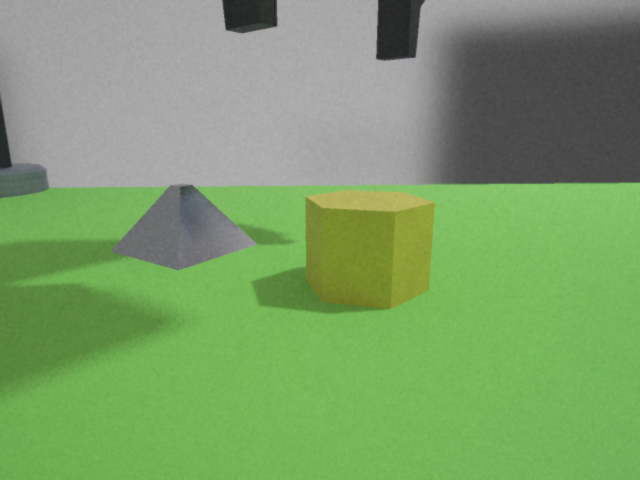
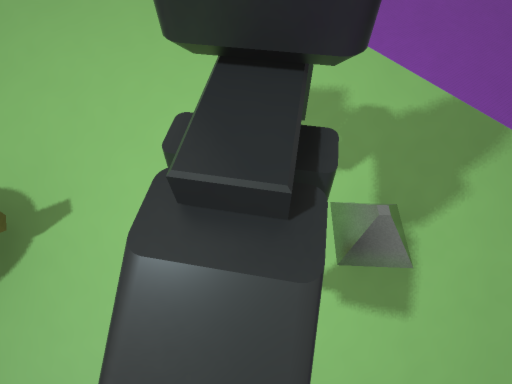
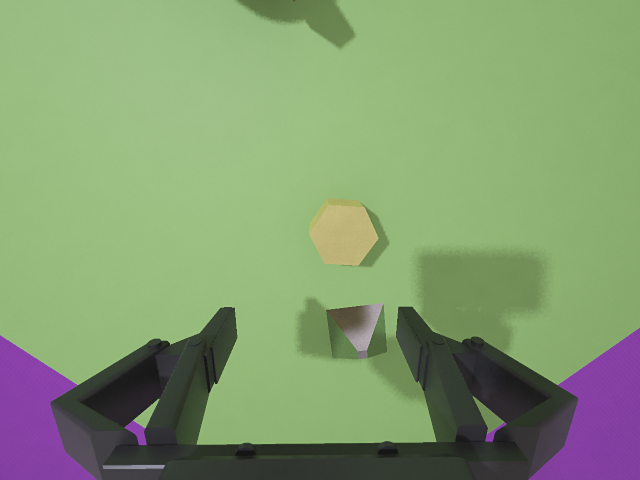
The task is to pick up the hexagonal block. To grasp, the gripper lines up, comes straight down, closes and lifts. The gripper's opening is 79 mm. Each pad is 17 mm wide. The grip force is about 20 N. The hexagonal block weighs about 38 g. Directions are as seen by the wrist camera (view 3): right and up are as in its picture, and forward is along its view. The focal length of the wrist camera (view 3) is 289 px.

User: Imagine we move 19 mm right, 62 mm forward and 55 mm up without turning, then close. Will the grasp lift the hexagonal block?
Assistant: Yes.
